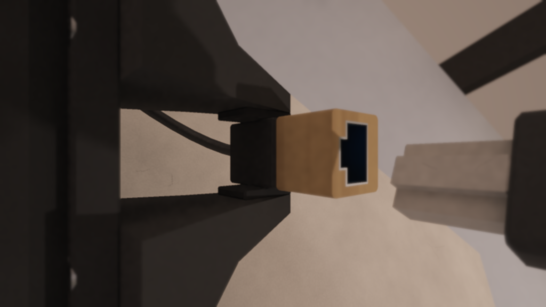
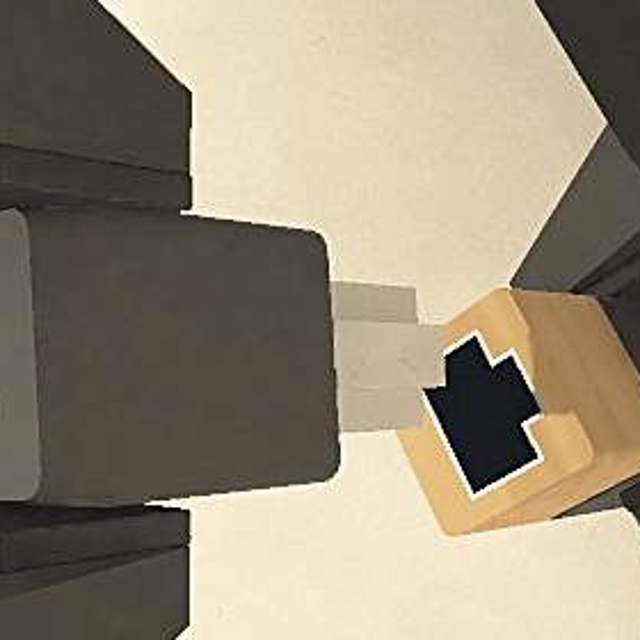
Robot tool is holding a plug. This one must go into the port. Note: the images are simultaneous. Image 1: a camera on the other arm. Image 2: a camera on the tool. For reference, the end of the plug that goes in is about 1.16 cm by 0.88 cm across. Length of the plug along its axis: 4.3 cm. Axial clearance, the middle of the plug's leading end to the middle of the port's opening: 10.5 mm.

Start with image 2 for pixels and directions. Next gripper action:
Twist the plug 26° counterclockwise, as seen from its rear end. Shift the plug 4.8 mm down in the image and 1.7 mm toward the camera. Then guide it straight in.
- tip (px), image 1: [406, 182]
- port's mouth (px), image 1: [357, 153]
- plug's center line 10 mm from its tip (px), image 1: [474, 186]
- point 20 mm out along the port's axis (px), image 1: [472, 153]
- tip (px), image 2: [388, 360]
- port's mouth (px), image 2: [474, 414]
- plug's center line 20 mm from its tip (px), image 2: [231, 360]
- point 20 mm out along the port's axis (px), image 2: [335, 421]
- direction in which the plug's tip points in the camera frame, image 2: [0.71, -0.01, 0.70]
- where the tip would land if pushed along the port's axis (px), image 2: [457, 361]
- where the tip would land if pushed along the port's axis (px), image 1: [354, 178]
